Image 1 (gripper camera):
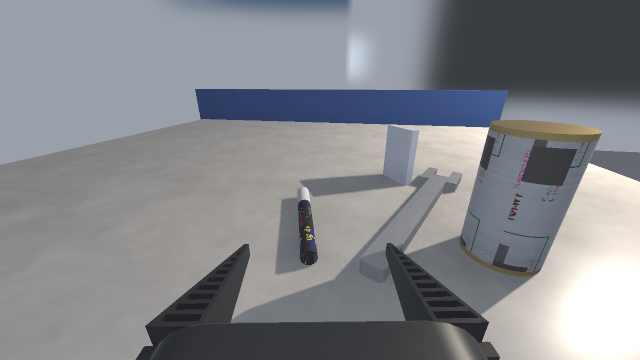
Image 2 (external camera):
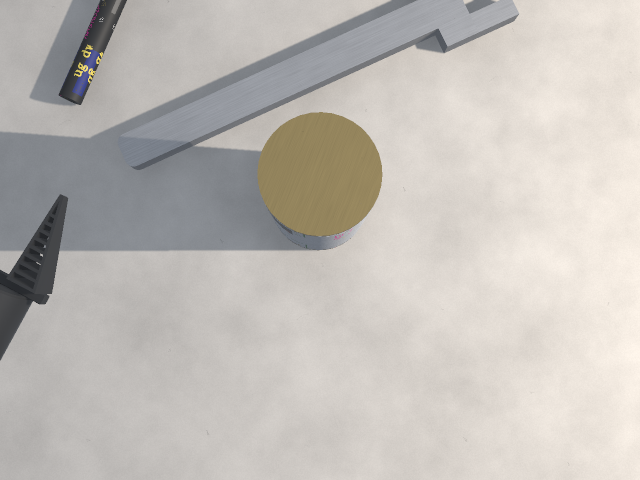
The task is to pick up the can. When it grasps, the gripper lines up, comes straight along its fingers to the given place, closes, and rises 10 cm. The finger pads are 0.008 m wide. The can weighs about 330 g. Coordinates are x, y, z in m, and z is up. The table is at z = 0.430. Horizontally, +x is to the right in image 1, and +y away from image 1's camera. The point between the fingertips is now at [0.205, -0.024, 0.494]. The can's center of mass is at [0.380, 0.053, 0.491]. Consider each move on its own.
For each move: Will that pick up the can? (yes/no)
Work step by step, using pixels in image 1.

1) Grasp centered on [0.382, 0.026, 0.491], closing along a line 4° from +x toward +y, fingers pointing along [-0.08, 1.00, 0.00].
Open fingertips: [496, 213] and [591, 209]
Their height above the table: 0.061 m
Way in: clear.
The fingers overlap it by 0.006 m from their tips.
They only catch its edge, so the first finger pushes it aside.
Answer: no

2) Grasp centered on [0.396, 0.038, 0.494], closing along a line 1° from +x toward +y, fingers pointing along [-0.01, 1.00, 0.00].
Open fingertips: [502, 200] and [598, 200]
Their height above the table: 0.064 m
Way in: a finger hits the can at [509, 199].
Answer: no
